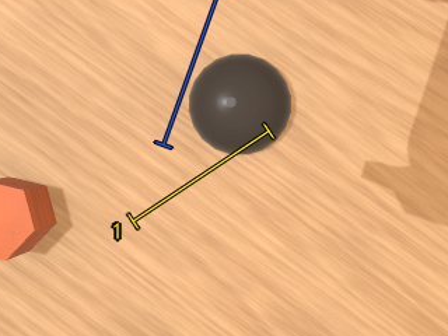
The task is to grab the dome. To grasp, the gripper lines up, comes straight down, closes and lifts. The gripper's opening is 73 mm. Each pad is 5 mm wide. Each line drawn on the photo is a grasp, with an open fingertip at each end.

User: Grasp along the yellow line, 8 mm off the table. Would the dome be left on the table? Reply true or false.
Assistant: true
